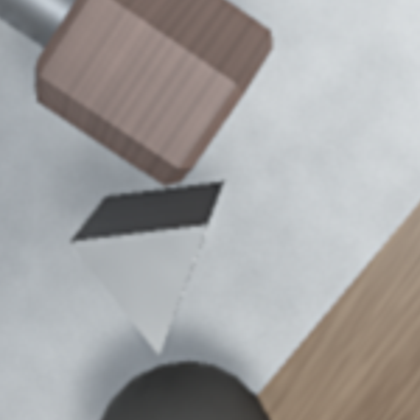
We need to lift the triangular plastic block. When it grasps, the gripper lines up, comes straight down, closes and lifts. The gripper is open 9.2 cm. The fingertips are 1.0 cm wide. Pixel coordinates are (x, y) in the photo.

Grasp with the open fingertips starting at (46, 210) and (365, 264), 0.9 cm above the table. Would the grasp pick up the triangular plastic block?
Yes.
